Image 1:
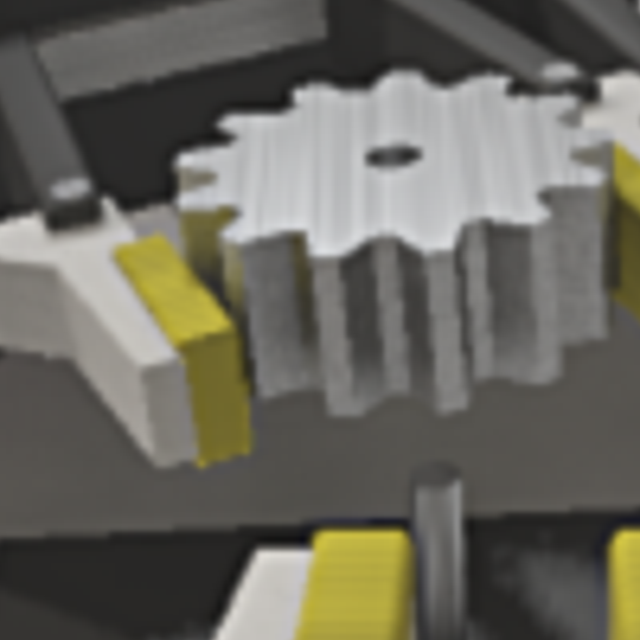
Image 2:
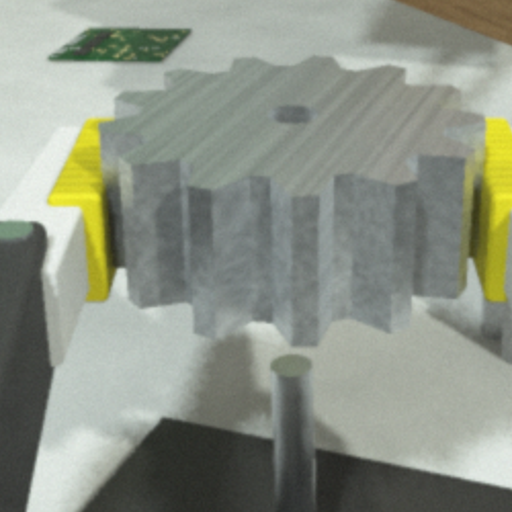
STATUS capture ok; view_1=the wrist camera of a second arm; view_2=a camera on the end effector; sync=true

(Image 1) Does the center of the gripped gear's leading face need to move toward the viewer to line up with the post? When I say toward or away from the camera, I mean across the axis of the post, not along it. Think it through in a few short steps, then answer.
Image 1: lower end at (407, 307), post at (434, 476)
Image 2: lower end at (292, 245), post at (291, 365)
Let g be the gap along the axis, d the offset away from image 1's camera, and s the offset to the right in image 1
s ≈ -2.2 mm
In image 1 it looks 18.9 mm out along the axis: 0.82 g + 0.57 d = 18.9
In image 2 it looks 15.3 mm out along the axis: 0.86 g - 0.48 d + 0.19 s = 15.3
Solving: g = 20.4 mm, d = 3.8 mm
=> Yes
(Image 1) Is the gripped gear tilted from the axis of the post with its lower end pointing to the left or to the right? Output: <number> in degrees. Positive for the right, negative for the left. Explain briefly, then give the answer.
Lower end at (407, 307)
10 mm back along its center line: (399, 226)
If it were straight, that would be at (403, 228)
The difference has a component of 3.9 px to the left
At about 9.16 px/mm, that's 3.9 / 9.16 = 0.4 mm
Its back end leans asin(0.4 / 10) = 2° that way, so its lower end points to the right
=> +2
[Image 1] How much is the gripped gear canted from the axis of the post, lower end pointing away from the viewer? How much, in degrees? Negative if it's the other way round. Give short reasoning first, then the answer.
Lower end at (407, 307)
10 mm back along its center line: (399, 226)
If it were straight, that would be at (403, 228)
The difference has a component of 1.7 px away from the viewer
At about 4.31 px/mm, that's 1.7 / 4.31 = 0.4 mm
Its back end leans asin(0.4 / 10) = 2° that way, so its lower end points toward the viewer
=> -2
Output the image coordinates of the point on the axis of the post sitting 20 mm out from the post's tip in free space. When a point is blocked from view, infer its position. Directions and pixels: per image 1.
(428, 326)
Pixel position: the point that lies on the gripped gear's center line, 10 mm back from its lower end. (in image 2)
(292, 176)
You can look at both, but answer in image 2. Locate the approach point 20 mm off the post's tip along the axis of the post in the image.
(287, 235)
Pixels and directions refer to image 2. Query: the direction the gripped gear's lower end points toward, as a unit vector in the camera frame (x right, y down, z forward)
[0.00, 0.92, 0.38]
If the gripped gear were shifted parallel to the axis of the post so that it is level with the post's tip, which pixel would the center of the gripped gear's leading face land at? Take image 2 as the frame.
(296, 381)
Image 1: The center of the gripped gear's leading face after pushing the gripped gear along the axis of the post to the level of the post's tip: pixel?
(414, 458)
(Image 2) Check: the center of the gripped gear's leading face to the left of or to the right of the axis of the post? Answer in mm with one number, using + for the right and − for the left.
+0.7
